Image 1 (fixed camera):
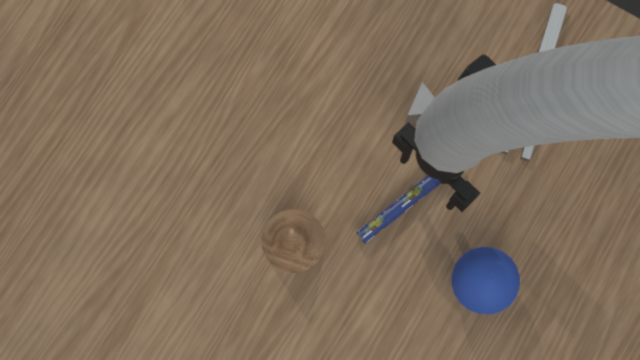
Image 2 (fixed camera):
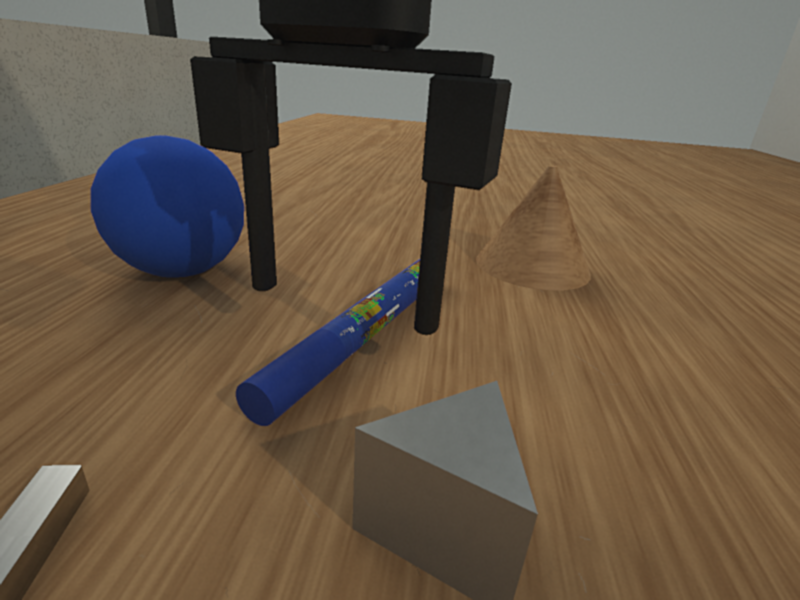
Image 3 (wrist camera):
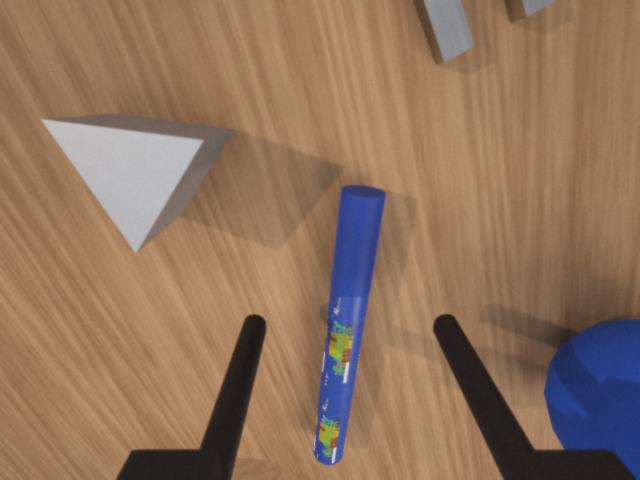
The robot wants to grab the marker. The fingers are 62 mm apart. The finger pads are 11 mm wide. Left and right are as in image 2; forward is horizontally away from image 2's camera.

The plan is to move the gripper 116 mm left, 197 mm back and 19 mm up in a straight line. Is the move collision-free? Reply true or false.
true
